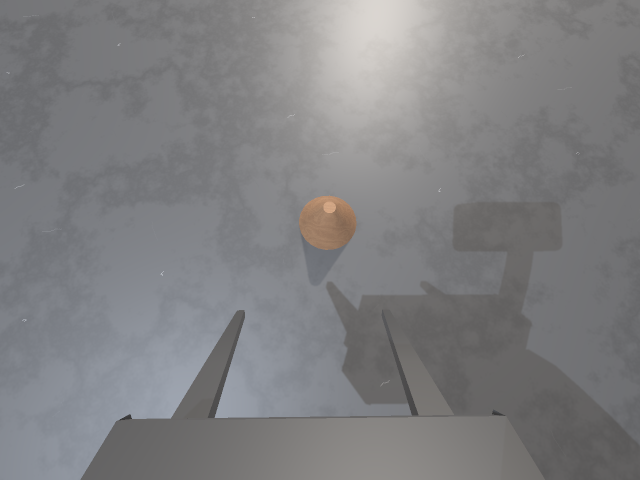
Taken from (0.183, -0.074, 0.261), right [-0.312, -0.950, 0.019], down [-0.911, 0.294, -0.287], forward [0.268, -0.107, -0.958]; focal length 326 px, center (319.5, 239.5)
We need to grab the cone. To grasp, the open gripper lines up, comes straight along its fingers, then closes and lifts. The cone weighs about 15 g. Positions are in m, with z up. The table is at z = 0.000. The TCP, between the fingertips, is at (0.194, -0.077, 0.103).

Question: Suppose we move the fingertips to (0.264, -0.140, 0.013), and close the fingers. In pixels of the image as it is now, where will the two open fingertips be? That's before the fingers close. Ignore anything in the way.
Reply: (321, 212) and (400, 212)

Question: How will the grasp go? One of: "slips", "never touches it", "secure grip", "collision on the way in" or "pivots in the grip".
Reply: collision on the way in

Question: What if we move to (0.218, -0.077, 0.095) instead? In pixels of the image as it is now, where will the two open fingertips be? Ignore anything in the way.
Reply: (235, 267) and (361, 267)

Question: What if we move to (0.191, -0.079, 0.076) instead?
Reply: (259, 319) and (376, 318)

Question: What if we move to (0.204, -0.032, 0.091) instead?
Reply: (156, 324) and (286, 323)

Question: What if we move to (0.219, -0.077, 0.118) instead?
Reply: (223, 255) and (368, 255)

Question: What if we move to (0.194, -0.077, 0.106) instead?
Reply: (242, 312) and (382, 312)

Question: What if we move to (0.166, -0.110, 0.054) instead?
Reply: (326, 346) and (433, 345)

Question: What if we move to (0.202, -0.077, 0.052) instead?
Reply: (257, 305) and (360, 305)

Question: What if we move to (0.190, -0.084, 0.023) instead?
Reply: (279, 323) and (370, 322)
